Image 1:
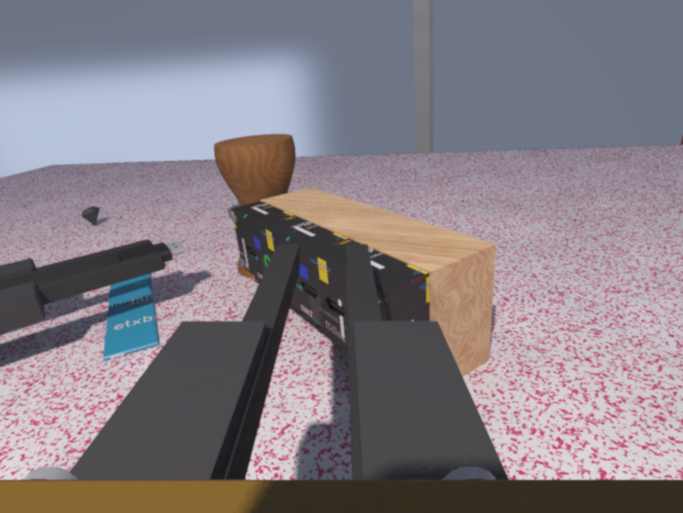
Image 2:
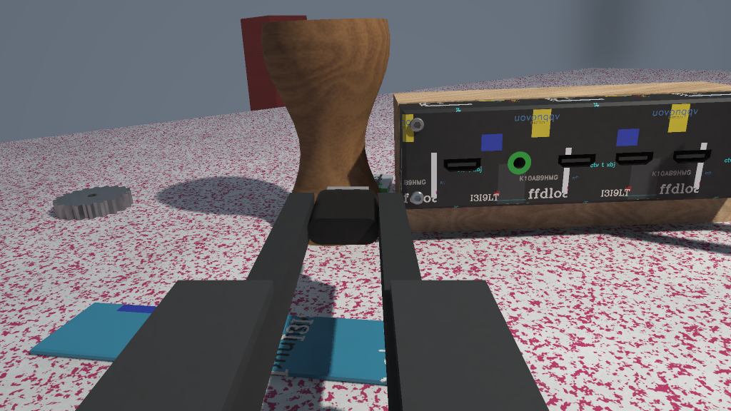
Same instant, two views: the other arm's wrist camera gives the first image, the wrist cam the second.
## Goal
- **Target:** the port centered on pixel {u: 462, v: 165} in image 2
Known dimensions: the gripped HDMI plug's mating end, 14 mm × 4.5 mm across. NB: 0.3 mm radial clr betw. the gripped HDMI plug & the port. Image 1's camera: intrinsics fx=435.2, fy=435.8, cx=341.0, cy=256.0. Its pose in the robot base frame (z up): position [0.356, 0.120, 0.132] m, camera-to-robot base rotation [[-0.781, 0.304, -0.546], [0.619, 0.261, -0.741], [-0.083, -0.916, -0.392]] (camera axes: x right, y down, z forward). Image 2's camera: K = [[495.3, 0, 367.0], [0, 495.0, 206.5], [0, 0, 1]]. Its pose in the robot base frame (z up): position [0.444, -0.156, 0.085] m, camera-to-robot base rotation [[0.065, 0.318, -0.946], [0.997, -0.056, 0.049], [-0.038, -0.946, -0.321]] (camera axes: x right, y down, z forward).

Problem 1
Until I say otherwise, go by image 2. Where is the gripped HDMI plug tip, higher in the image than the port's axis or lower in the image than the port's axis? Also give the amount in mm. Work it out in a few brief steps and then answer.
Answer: Tip at (348, 192), port at (462, 165)
Gap along the axis ≈ 29.2 mm
Pushed straight in, it lands at (350, 171)
Its miss has a component of 5.9 px toward the bottom of the picture
Scale that way ≈ 2.44 px/mm
Offset = 5.9 / 2.44 = 2.4 mm
=> lower, 2.4 mm
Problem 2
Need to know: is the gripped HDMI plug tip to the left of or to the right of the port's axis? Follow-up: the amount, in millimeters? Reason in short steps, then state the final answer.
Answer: Tip at (348, 192), port at (462, 165)
Gap along the axis ≈ 29.2 mm
Pushed straight in, it lands at (350, 171)
Its miss has a component of 111.2 px to the left
Scale that way ≈ 2.51 px/mm
Offset = 111.2 / 2.51 = 44.3 mm
=> left, 44.3 mm
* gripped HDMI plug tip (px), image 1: (182, 246)
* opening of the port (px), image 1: (251, 251)
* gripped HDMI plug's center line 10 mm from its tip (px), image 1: (166, 251)
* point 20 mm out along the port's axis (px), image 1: (219, 261)
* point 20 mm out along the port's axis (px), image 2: (472, 178)
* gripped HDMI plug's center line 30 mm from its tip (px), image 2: (344, 223)
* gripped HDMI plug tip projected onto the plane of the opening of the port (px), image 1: (225, 235)
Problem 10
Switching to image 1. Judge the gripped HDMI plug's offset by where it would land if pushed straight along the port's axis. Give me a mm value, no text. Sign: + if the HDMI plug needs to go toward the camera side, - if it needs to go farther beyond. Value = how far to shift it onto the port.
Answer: 41.8
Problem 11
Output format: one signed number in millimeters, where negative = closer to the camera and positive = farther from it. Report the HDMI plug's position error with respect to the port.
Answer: 41.8
